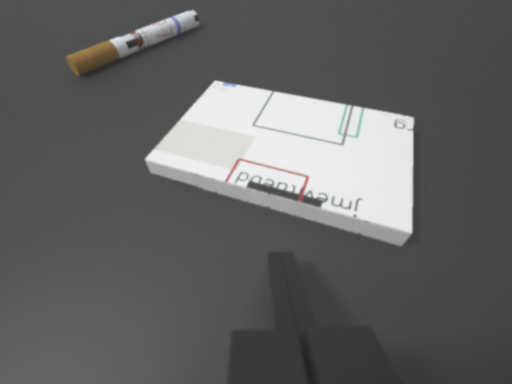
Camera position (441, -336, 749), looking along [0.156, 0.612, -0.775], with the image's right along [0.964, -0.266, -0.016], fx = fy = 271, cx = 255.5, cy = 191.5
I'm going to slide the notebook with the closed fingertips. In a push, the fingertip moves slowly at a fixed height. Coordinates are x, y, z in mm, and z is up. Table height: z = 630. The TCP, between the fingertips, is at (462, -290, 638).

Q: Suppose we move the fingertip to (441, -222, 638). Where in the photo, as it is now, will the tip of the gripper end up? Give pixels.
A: (206, 165)

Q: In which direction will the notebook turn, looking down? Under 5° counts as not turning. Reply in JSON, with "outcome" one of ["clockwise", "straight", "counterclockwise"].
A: {"outcome": "clockwise"}

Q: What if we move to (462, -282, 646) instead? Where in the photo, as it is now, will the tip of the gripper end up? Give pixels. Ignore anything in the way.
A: (274, 239)

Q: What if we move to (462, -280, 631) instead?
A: (272, 252)
